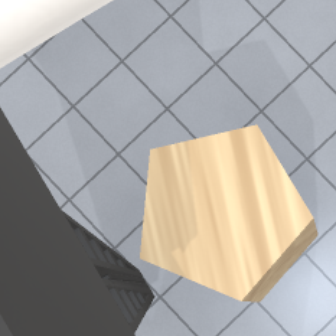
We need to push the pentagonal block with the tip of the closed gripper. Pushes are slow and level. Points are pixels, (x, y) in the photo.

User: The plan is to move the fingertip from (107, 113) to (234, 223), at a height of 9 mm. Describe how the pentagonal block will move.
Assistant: It slides along with almost no turn.
